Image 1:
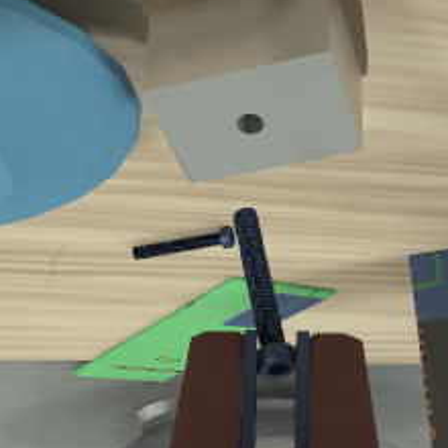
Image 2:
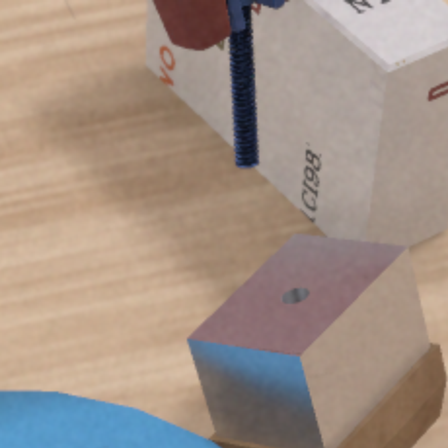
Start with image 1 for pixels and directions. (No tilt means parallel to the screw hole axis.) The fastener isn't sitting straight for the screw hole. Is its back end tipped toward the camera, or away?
Away
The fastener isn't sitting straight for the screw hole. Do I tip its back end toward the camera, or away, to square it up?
Toward
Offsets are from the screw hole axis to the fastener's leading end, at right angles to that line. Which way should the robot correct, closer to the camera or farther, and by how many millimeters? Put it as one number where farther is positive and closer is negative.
+2.7 mm
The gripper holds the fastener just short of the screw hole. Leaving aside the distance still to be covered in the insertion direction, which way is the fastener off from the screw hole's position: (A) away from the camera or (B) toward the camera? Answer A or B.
B
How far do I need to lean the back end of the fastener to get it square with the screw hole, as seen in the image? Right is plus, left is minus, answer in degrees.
-12°
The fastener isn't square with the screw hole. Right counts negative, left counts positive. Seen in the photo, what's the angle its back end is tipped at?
-12°
